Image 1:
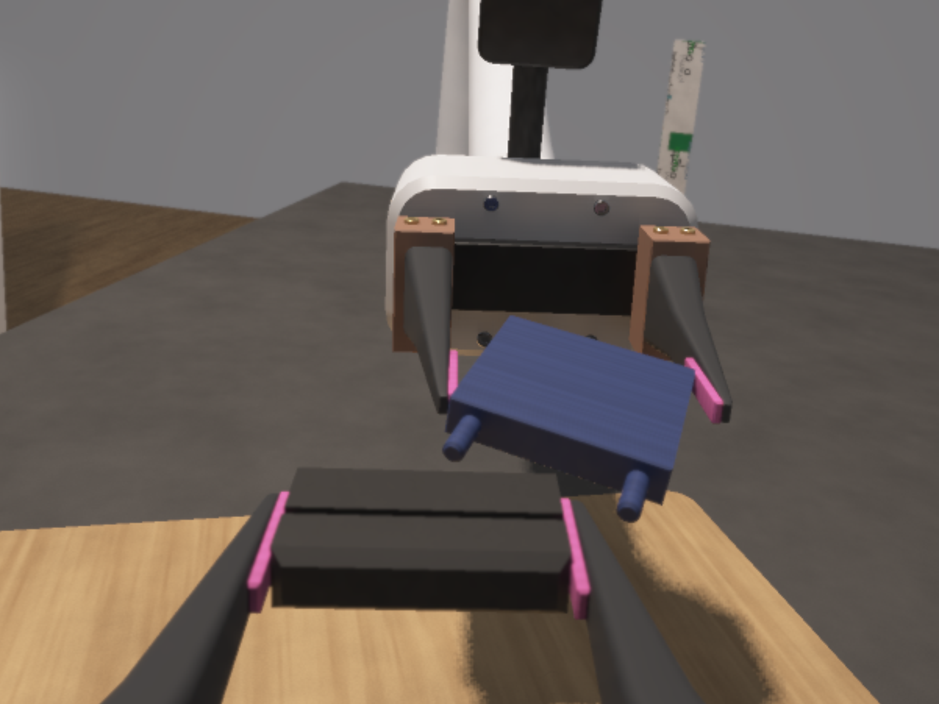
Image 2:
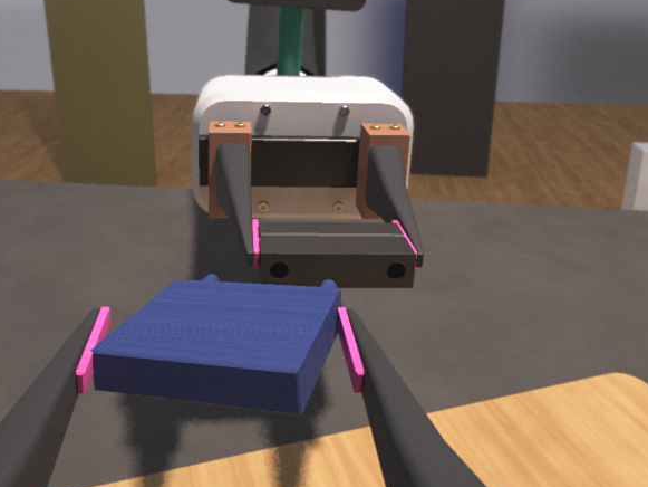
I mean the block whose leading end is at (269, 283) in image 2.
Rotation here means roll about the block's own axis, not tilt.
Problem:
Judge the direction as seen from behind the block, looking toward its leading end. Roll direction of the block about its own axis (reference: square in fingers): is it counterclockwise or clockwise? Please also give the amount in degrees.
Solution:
6 deg counterclockwise
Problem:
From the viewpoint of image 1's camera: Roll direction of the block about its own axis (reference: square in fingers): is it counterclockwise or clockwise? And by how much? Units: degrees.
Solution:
6 deg clockwise
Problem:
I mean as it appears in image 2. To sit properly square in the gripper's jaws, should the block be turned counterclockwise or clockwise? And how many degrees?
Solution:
6 deg clockwise
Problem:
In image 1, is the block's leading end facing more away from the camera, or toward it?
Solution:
toward
